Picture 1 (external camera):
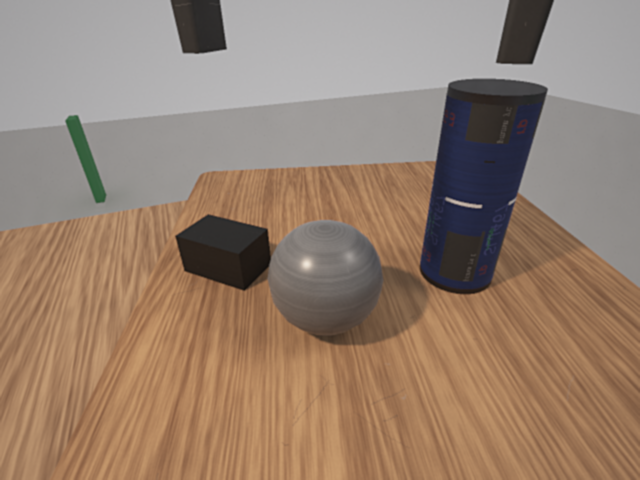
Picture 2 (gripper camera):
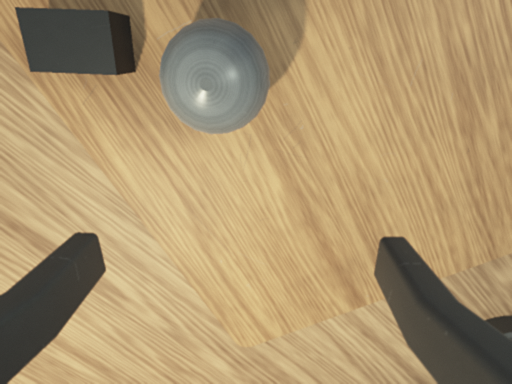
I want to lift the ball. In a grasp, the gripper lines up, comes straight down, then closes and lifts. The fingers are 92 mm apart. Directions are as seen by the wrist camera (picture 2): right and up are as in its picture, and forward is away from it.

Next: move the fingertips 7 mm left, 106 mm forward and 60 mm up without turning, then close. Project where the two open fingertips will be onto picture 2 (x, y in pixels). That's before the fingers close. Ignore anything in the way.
(167, 134) and (304, 134)

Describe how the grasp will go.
A finger catches its edge, and pushes it aside.

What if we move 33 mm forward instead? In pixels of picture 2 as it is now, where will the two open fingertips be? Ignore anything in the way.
(138, 239) and (347, 242)

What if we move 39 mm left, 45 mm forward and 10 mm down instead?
(66, 255) and (257, 259)

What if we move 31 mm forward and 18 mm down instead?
(136, 280) and (348, 284)

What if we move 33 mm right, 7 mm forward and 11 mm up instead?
(204, 219) and (463, 222)

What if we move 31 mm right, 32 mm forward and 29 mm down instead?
(208, 304) and (420, 309)

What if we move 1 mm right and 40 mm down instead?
(106, 371) and (380, 379)
